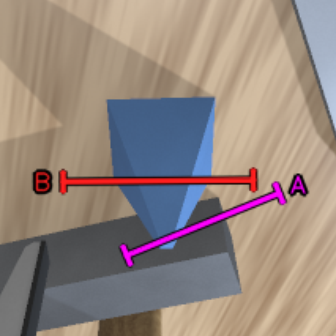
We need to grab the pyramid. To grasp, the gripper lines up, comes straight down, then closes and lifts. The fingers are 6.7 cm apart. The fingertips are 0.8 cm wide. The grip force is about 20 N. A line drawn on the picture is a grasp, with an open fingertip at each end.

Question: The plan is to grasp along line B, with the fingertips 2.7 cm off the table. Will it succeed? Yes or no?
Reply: Yes
